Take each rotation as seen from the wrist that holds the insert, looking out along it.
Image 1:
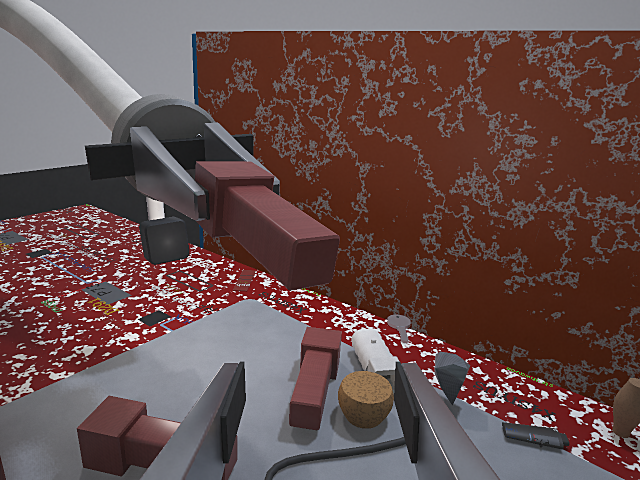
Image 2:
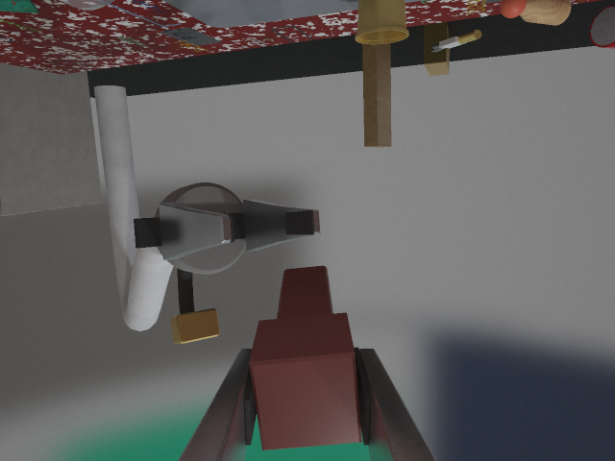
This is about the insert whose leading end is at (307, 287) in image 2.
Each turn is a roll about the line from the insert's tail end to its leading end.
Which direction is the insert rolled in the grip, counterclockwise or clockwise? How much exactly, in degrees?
Counterclockwise, 6 deg
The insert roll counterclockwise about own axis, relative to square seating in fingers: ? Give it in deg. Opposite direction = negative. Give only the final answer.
6
